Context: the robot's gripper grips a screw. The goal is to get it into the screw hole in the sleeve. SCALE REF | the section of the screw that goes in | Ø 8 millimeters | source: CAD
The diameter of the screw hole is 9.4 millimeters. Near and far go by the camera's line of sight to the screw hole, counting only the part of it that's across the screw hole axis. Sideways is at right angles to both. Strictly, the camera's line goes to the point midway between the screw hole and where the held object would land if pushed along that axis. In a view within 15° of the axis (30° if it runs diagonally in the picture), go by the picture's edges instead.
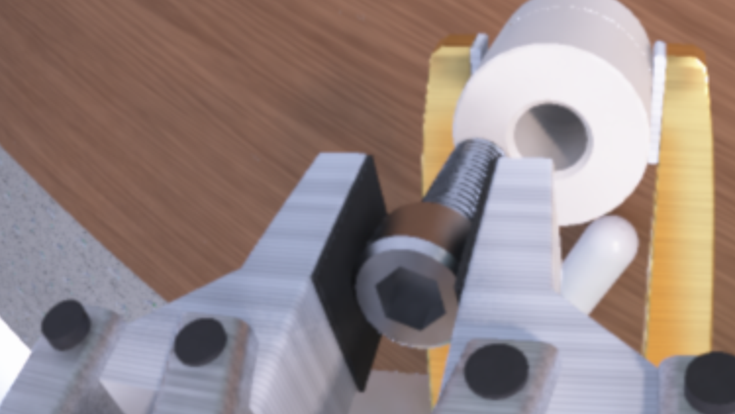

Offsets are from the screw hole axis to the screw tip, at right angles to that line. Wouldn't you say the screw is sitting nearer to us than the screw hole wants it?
No

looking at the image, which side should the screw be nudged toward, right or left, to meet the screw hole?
right

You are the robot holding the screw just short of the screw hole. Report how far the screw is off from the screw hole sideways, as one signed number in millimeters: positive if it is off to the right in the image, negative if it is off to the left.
-7.0 mm

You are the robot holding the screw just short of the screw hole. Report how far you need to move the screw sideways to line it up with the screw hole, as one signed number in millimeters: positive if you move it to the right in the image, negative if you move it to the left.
+7.0 mm

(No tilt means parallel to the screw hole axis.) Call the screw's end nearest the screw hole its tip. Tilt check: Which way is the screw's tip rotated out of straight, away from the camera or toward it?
The tip is rotated 3° away from the camera.
